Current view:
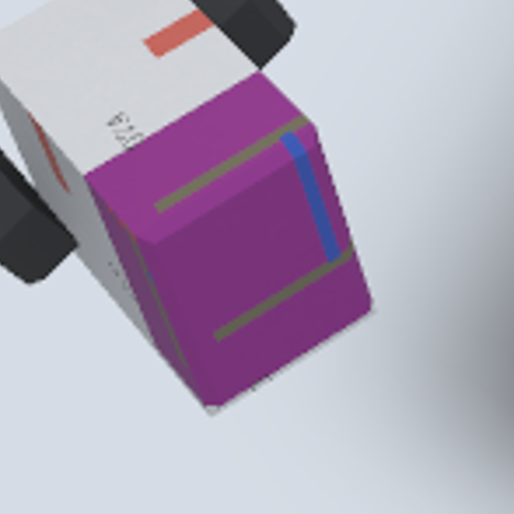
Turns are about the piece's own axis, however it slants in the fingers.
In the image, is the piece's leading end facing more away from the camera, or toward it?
toward
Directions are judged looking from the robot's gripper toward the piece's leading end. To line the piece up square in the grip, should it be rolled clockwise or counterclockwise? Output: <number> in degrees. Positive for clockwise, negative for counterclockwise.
18
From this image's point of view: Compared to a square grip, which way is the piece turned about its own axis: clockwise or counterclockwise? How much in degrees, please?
18° clockwise
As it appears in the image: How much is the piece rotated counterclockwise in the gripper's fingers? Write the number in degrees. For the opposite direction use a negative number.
-18
